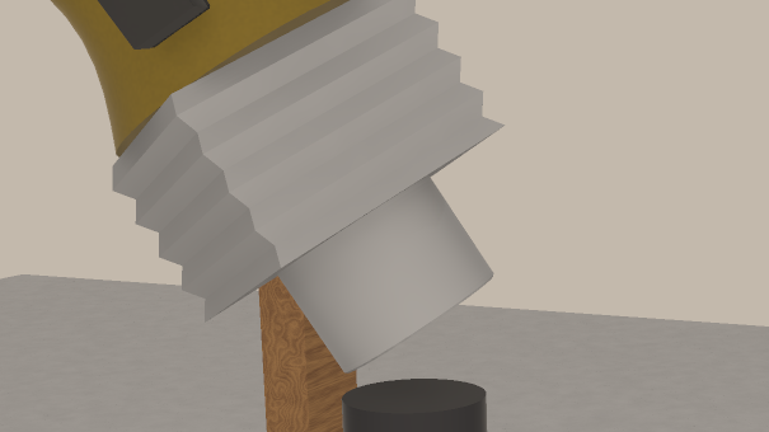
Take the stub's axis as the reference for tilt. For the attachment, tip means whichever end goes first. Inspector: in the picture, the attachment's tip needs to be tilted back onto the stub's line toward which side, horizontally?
Left
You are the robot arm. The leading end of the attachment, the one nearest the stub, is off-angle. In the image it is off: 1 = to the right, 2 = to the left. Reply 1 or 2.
1
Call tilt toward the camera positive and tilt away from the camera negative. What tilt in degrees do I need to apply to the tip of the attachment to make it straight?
-7°
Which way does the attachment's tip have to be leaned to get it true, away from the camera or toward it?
Away
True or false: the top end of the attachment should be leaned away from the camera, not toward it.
False
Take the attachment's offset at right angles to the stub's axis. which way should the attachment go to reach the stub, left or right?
left
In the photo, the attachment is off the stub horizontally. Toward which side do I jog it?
The left side
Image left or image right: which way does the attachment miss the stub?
Image right
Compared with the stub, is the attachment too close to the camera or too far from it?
Too far
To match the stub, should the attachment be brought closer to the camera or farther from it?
Closer
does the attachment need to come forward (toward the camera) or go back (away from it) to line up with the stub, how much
forward, 5.6 mm
